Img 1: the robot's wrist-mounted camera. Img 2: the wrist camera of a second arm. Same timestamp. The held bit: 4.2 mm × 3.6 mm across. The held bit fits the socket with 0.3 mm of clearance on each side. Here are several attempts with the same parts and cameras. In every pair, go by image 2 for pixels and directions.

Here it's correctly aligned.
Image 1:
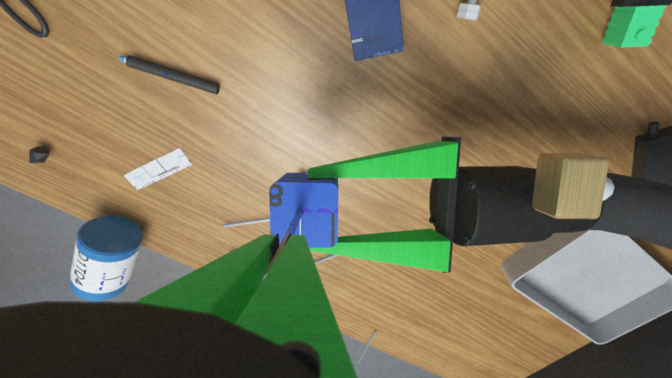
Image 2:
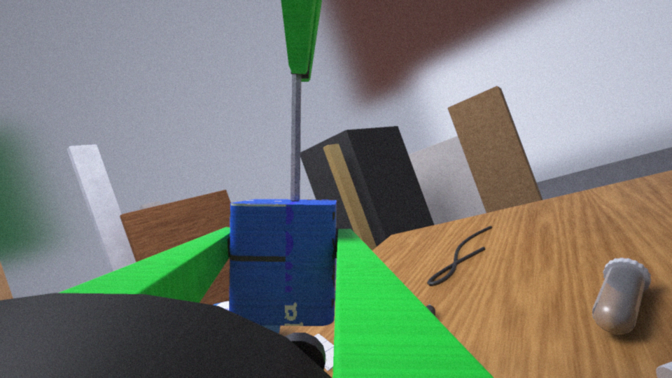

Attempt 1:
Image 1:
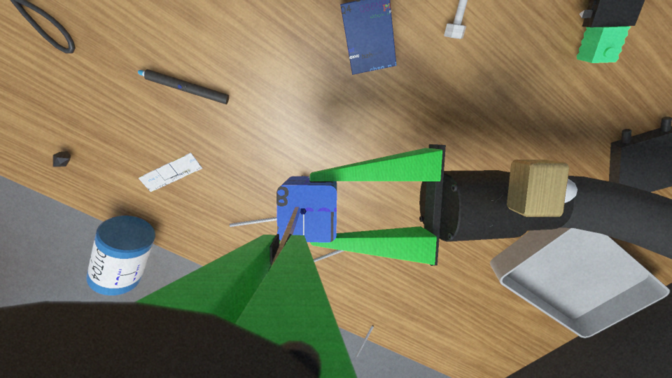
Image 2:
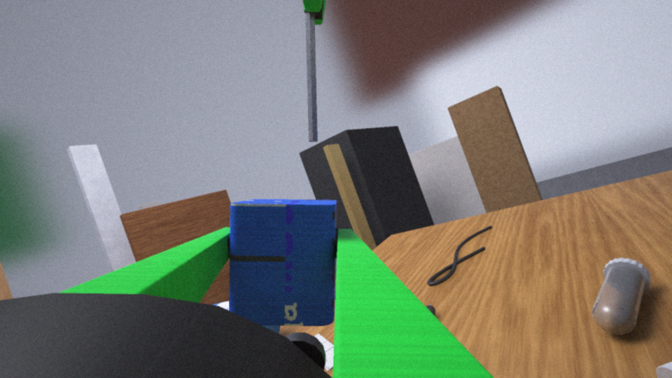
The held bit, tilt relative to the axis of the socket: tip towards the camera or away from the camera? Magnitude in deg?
away, 1 degree
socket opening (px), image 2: (295, 201)
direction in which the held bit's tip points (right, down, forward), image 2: [0.03, 1.00, 0.02]
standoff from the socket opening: 25.0 mm

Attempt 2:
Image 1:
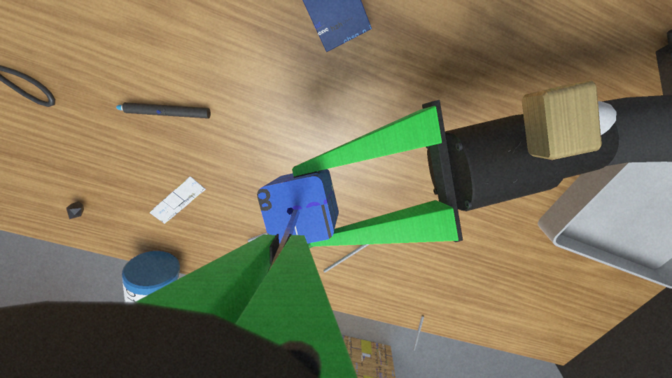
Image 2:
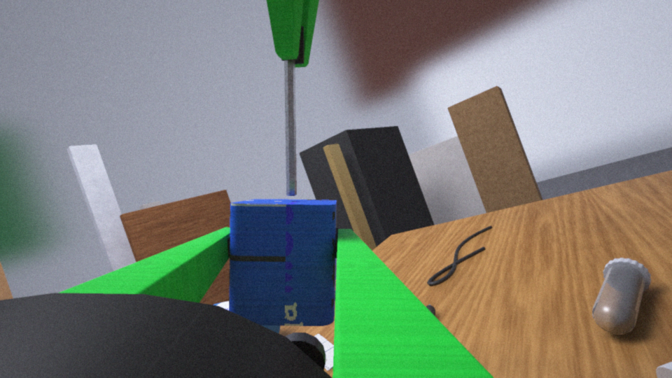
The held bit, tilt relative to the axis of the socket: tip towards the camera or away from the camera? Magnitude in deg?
away, 6 degrees
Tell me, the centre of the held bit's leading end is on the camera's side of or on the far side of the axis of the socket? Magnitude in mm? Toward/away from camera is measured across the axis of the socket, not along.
camera's side, 3.5 mm
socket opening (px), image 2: (295, 201)
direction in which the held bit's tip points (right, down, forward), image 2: [0.00, 0.99, 0.11]
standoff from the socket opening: 2.5 mm
